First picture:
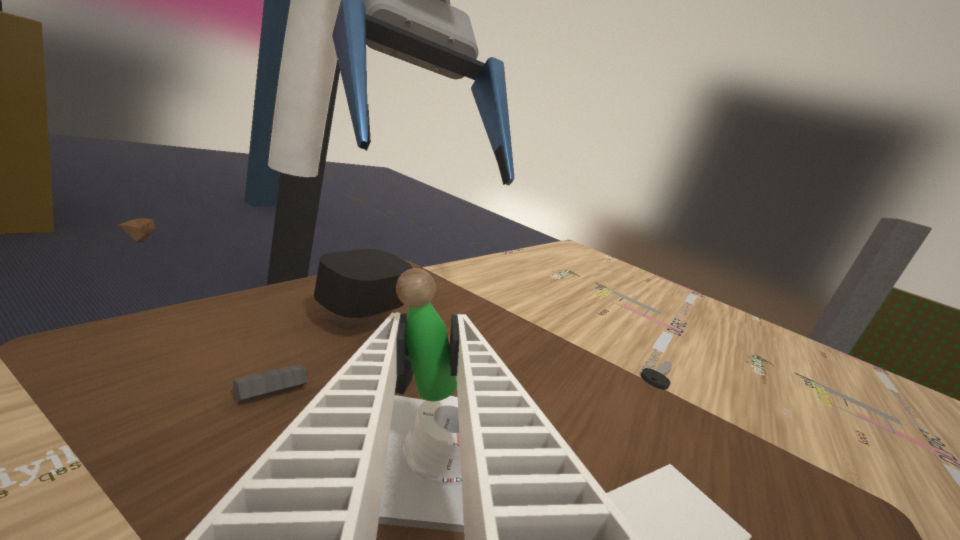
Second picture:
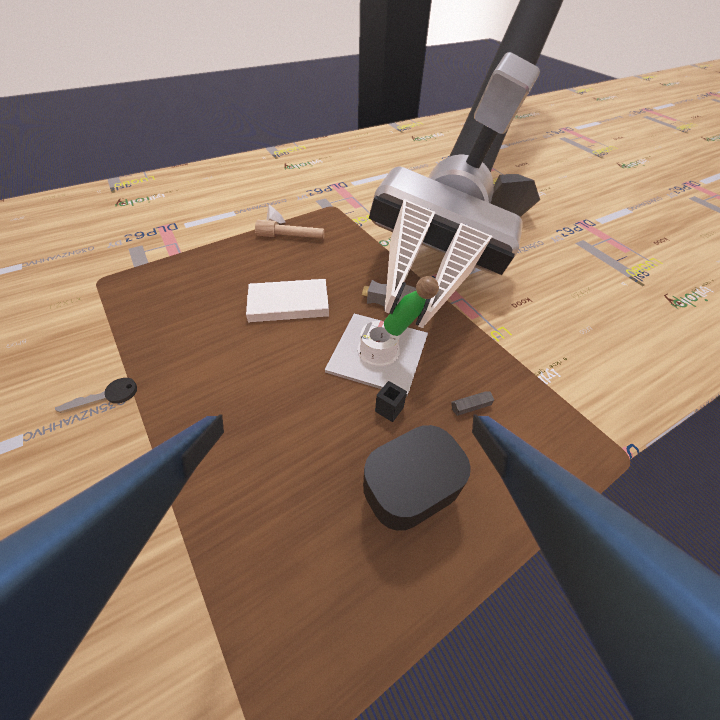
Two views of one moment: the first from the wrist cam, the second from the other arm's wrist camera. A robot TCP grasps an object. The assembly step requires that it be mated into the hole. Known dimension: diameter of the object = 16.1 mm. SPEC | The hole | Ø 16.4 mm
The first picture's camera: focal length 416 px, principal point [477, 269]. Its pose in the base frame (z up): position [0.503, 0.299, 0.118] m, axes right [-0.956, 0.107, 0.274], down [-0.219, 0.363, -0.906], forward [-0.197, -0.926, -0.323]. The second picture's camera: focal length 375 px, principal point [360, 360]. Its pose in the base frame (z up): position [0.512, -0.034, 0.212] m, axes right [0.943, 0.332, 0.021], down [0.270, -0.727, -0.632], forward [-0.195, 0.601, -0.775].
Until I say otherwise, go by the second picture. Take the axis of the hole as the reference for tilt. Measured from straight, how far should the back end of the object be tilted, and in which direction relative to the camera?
5°, away from the camera
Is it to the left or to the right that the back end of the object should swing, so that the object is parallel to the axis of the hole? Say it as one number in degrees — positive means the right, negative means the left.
-24
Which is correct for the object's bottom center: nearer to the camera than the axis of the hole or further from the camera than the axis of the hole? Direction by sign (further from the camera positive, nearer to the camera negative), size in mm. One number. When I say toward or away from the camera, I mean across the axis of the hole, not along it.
-3.0
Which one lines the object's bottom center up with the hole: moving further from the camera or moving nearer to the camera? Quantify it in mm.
Further, 3.0 mm
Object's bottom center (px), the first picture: [437, 388]
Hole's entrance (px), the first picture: [452, 418]
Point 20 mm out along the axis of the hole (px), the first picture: [465, 379]
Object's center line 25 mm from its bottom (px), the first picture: [426, 336]
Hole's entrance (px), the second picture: [380, 334]
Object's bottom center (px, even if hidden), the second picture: [393, 326]
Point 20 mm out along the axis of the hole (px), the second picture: [381, 315]
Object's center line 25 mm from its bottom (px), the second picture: [410, 307]
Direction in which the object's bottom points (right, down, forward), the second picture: [-0.41, 0.48, 0.78]
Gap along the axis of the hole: 12.9 mm
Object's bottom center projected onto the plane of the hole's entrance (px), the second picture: [391, 338]
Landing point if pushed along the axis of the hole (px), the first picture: [430, 413]
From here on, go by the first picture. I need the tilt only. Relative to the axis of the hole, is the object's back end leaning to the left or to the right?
Left
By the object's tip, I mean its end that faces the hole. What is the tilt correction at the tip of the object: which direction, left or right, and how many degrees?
Left, 23°
